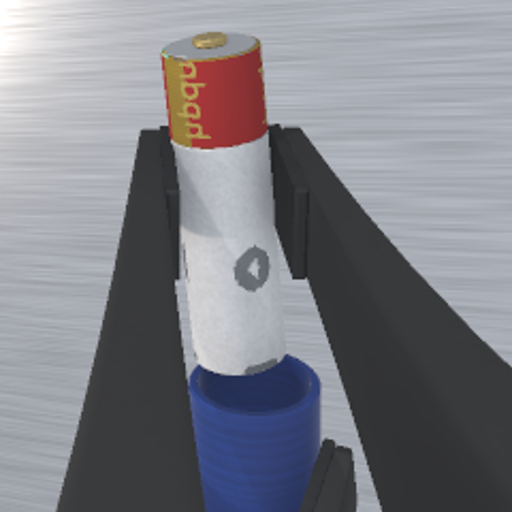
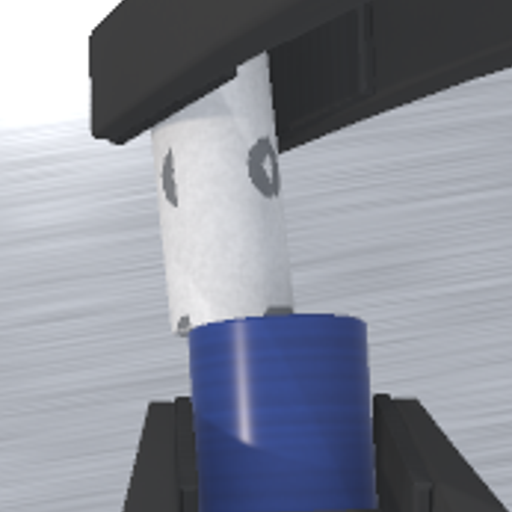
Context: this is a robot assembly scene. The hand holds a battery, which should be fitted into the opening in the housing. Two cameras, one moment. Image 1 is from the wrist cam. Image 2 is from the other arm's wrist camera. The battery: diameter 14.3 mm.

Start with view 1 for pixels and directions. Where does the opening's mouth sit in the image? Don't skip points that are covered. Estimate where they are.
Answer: (254, 380)
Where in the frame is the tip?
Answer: (240, 352)
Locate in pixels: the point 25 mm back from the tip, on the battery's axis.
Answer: (225, 205)
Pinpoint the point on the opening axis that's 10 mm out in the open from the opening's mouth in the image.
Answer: (253, 320)
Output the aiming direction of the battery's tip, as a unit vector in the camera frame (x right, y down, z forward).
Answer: [0.13, 0.95, 0.29]
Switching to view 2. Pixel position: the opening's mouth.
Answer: (276, 326)
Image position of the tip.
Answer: (233, 329)
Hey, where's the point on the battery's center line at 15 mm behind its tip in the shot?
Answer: (220, 200)
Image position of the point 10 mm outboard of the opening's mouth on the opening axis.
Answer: (271, 237)
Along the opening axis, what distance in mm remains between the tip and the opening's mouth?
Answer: 1 mm
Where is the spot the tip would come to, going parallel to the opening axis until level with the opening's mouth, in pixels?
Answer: (234, 334)
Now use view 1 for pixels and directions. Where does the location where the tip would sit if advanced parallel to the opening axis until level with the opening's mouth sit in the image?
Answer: (240, 355)
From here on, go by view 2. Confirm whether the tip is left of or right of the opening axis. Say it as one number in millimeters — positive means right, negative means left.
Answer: -5
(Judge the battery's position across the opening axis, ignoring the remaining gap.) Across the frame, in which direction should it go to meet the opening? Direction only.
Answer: right
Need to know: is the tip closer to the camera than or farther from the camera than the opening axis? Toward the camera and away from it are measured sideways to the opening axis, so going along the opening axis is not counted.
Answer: Farther
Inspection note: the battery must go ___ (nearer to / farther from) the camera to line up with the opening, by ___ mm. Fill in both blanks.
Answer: Nearer to, 6 mm
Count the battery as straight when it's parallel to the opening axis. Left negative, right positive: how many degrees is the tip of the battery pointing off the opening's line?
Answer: 3°
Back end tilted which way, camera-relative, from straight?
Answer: Toward the camera.
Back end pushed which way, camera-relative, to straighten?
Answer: Away from the camera.
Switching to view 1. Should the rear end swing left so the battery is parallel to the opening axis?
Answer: No
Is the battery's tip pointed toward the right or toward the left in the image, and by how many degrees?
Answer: Toward the right, 4°
